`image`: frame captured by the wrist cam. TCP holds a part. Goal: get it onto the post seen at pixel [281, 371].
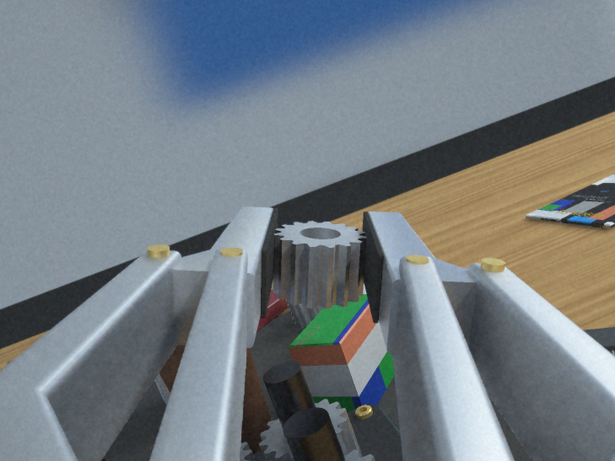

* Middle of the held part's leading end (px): x=317, y=290
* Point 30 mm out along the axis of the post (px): x=242, y=270
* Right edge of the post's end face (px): x=300, y=364
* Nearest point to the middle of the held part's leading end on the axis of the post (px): x=263, y=325
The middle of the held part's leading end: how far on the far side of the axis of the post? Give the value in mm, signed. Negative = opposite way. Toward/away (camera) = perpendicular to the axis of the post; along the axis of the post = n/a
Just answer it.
11.5
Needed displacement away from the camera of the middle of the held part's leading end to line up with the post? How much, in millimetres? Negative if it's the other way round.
-11.5
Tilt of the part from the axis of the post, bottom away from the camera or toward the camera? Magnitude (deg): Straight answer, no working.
Away, 6 degrees
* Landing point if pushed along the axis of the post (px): x=333, y=333
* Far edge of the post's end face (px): x=279, y=363
